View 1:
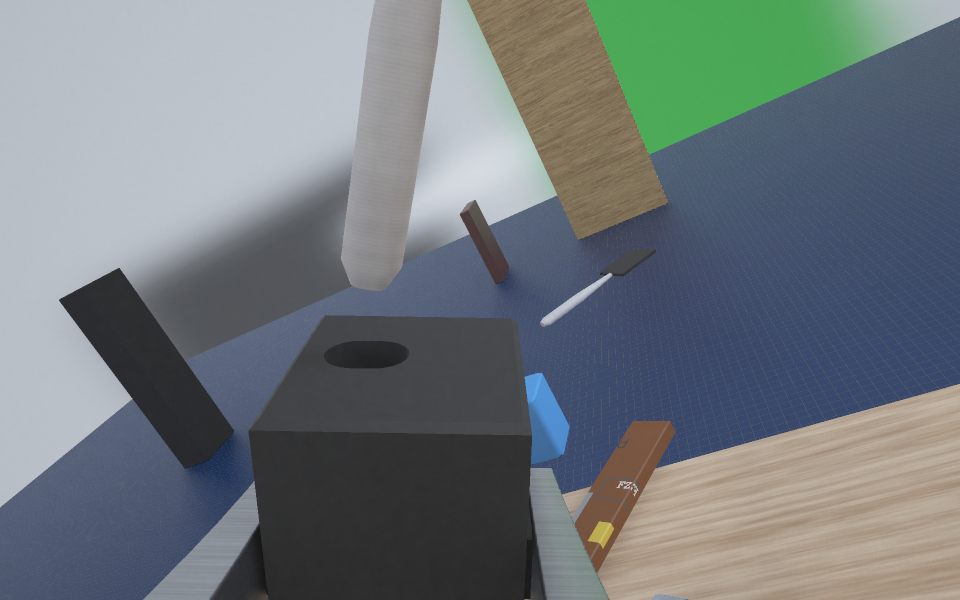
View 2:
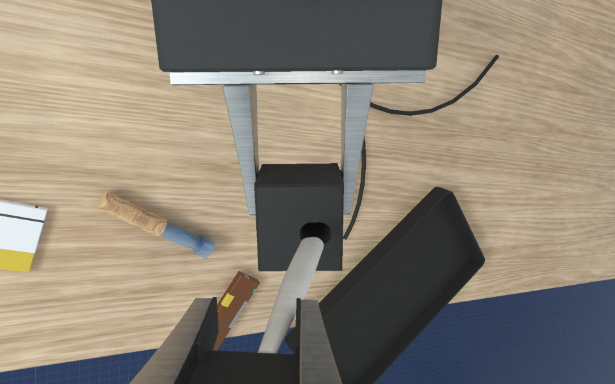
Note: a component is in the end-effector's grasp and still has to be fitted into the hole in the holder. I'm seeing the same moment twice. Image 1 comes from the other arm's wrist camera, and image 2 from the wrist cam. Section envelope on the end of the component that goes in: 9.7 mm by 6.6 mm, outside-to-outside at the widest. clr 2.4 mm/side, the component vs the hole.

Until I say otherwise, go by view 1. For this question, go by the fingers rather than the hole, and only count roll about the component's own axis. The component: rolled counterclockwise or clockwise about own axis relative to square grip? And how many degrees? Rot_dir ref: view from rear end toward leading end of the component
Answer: counterclockwise, 5 degrees
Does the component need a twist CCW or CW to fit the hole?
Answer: It needs a 4° twist CW.
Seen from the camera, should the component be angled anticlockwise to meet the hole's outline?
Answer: No
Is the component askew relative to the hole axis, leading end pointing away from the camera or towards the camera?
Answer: away
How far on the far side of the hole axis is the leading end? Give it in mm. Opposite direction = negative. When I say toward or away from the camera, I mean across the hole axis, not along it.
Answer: -3
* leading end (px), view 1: (368, 285)
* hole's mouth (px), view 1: (367, 354)
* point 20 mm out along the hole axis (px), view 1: (361, 240)
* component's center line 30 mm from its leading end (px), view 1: (395, 94)
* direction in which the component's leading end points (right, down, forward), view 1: [-0.19, 0.91, 0.37]
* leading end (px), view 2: (313, 241)
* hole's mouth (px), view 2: (315, 234)
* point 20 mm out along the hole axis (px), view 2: (316, 253)
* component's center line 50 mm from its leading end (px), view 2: (287, 302)
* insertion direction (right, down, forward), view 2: [0.00, -0.31, 0.95]
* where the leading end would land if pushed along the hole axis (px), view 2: (312, 229)
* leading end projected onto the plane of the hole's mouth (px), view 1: (371, 359)
